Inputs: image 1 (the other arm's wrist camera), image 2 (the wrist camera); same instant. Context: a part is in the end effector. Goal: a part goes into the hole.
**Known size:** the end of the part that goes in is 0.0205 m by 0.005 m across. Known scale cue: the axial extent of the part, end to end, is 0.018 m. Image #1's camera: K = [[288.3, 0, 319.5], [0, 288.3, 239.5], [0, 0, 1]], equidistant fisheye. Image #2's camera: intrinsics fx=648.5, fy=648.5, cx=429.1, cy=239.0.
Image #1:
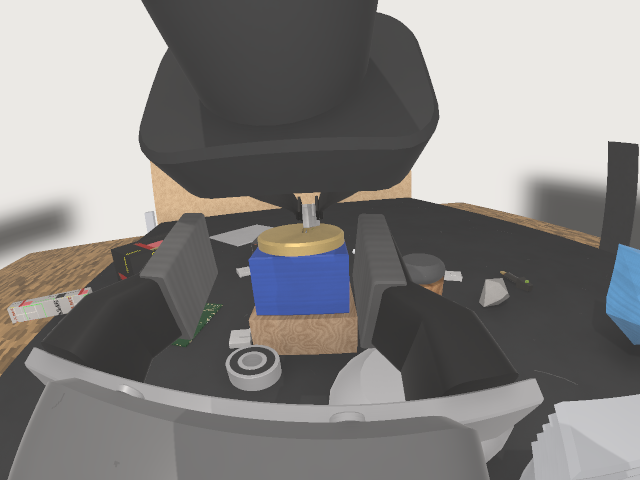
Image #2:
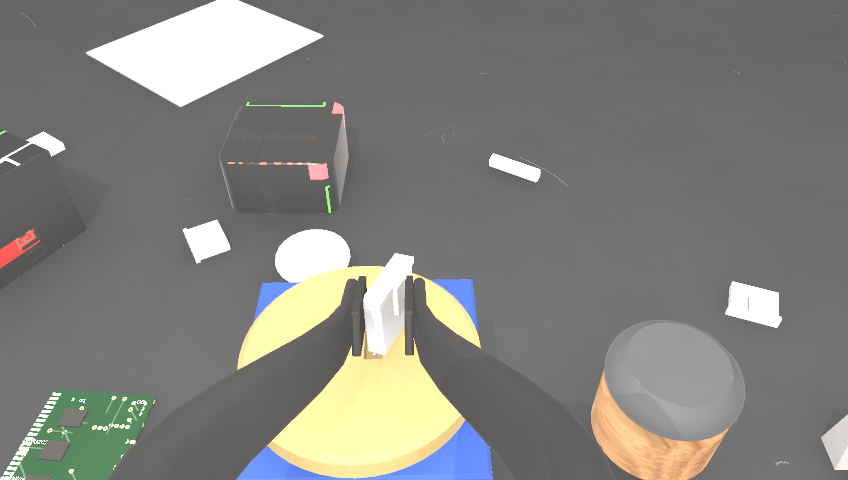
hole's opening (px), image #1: x=305, y=229
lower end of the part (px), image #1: x=312, y=226
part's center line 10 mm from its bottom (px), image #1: x=310, y=213
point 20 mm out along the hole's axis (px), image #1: x=304, y=204
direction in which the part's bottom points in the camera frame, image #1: [0.08, 0.99, 0.11]
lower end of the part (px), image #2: x=392, y=329
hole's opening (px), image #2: x=374, y=328
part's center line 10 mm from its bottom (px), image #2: x=389, y=300
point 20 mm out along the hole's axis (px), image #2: x=370, y=280
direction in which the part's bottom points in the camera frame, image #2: [0.04, 0.83, 0.56]
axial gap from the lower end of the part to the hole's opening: 3 mm
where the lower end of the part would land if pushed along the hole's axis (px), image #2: x=392, y=335
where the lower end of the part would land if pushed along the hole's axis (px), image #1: x=312, y=230
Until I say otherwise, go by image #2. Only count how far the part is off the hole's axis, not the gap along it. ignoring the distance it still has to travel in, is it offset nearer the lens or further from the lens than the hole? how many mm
nearer the lens, 3 mm
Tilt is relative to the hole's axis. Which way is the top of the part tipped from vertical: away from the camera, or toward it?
away
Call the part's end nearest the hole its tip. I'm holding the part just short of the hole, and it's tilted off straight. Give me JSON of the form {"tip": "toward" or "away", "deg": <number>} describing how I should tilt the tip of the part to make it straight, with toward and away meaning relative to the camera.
{"tip": "away", "deg": 9.3}
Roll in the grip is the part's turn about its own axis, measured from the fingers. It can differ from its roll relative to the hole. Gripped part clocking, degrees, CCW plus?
-22.9°
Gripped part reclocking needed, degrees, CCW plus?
+22.9°
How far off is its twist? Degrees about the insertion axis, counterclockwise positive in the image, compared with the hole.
-22.7
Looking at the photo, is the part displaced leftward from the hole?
No
